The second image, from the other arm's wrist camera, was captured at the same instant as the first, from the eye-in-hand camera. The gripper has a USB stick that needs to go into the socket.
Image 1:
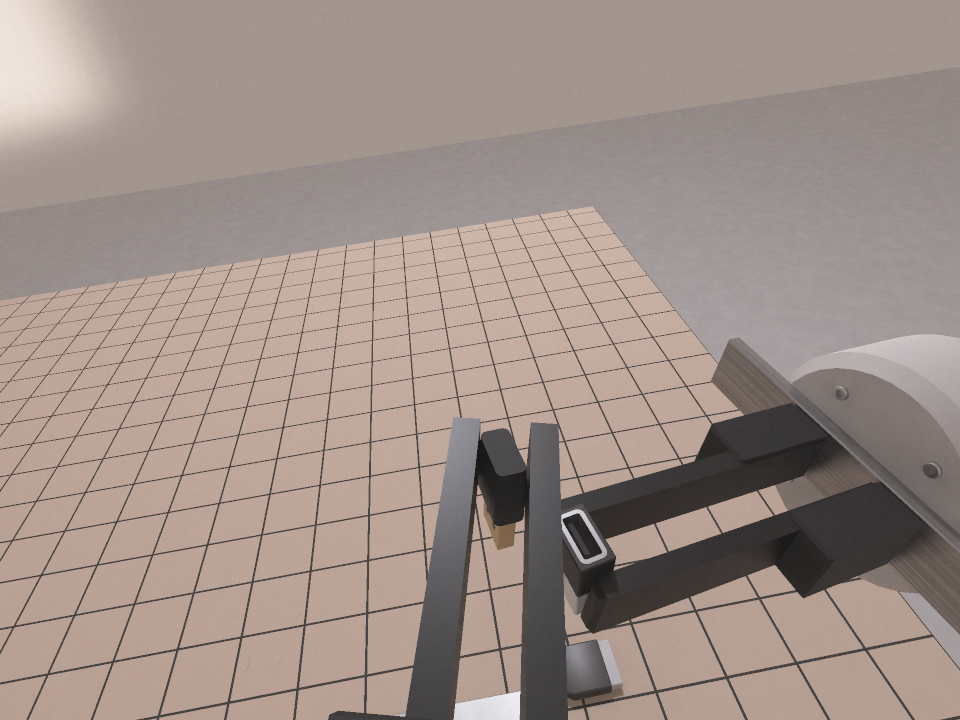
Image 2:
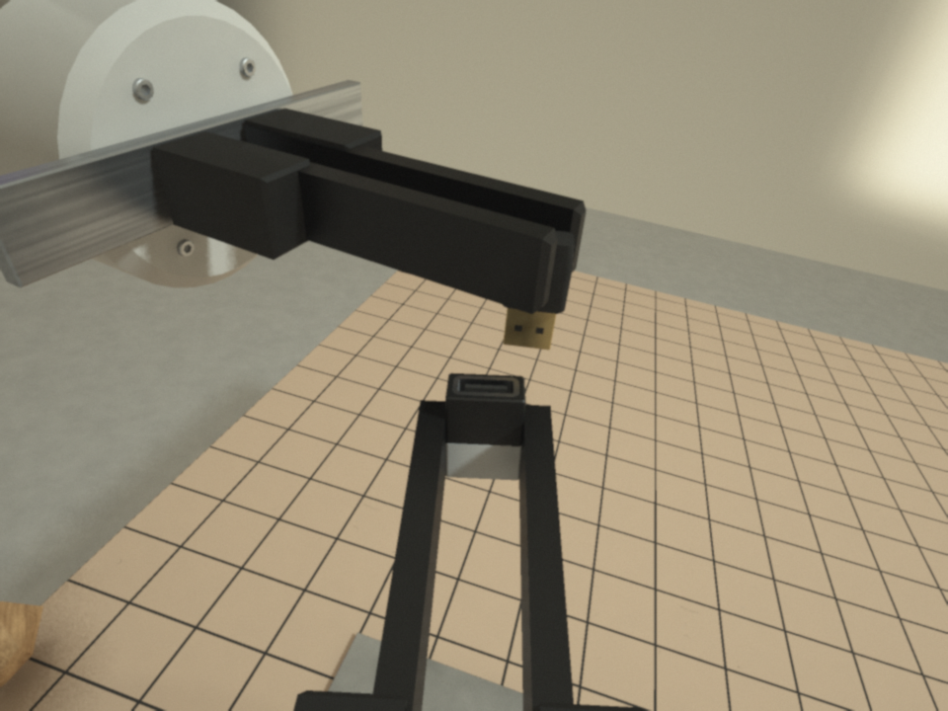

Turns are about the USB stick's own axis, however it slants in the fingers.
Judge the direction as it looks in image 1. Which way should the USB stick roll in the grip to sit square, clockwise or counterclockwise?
Clockwise
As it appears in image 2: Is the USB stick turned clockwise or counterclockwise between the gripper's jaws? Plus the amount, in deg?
Counterclockwise, 22°
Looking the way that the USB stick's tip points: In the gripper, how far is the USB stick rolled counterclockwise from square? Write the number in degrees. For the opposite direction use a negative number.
22
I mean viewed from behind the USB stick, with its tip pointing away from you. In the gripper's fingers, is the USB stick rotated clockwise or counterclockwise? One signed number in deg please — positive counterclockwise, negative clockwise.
22
